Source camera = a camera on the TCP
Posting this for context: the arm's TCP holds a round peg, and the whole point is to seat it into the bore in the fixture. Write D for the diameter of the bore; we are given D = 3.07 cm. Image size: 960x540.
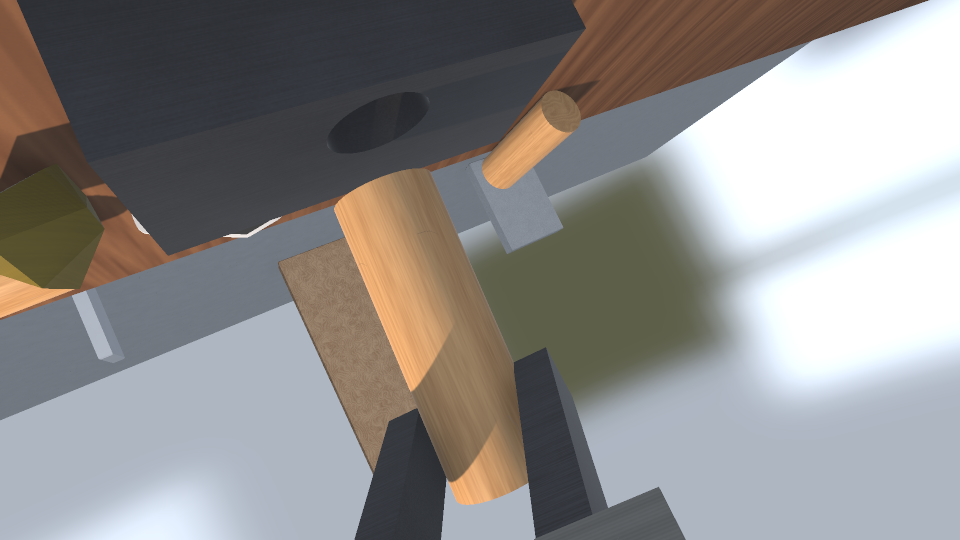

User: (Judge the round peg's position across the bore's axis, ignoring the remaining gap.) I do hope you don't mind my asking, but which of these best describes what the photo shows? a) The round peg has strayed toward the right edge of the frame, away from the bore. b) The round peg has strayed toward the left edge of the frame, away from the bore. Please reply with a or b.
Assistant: b
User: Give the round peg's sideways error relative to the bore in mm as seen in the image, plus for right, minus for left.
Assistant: -7.0 mm
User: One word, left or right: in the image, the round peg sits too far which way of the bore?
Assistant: left
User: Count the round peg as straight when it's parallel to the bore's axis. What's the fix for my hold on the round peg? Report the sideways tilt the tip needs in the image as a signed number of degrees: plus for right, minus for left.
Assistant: -2.4°
